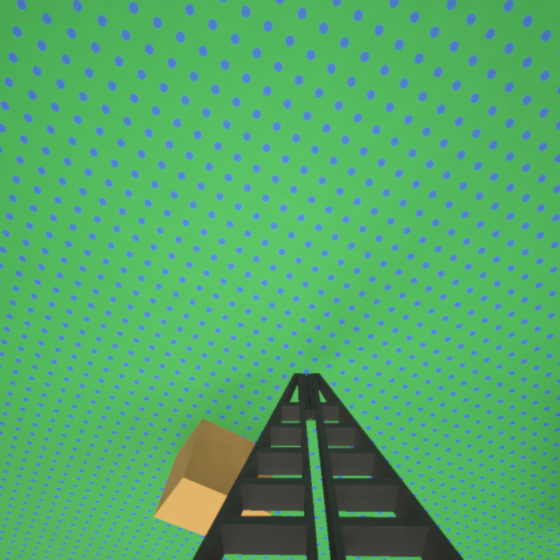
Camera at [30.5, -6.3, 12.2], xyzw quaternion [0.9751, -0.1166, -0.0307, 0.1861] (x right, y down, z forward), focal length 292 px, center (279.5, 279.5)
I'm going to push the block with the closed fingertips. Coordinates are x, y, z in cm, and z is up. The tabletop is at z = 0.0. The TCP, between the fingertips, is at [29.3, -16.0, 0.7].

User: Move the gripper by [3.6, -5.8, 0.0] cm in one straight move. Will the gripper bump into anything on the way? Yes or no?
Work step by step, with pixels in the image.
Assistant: Path of the gripper's tip: [306, 377] to [393, 448]
Height above the table: 0.7 cm to 0.7 cm
Nothing is in the way.
Answer: No
